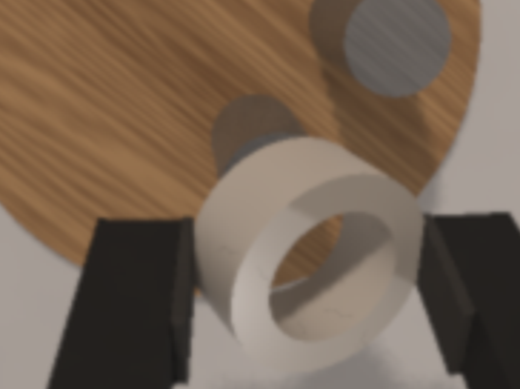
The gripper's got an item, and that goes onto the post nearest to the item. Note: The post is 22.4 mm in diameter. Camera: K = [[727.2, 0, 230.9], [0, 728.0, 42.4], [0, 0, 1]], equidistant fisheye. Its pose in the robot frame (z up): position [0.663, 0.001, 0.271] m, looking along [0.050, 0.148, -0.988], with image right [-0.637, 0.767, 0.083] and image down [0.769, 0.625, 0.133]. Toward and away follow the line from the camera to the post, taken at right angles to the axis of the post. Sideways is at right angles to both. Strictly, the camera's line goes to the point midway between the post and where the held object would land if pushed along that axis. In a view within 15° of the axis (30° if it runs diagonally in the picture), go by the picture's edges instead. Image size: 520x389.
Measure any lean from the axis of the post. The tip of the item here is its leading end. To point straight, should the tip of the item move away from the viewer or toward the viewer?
away
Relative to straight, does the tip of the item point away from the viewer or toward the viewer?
toward
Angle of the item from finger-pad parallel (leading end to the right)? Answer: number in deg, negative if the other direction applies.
-25
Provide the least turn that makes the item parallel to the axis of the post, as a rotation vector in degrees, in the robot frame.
[20, 8, 0]
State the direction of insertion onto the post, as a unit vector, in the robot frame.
[0.00, 0.00, -1.00]
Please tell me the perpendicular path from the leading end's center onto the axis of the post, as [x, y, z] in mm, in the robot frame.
[-1.5, 1.4, 0.0]
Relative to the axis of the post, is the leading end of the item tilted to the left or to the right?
left
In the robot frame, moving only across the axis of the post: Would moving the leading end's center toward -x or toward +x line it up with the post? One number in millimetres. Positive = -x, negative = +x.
1.5
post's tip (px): (277, 186)
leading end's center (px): (285, 233)
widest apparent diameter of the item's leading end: 205 px
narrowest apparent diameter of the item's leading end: 155 px
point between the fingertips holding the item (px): (306, 246)
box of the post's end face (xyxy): [221, 132, 331, 238]
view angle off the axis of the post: 21 degrees
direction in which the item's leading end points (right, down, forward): [-0.42, -0.23, 0.88]
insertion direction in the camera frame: [-0.08, -0.13, 0.99]
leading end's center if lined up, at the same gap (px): (297, 231)
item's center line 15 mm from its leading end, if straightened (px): (300, 271)
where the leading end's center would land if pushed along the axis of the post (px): (267, 188)
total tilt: 21 degrees
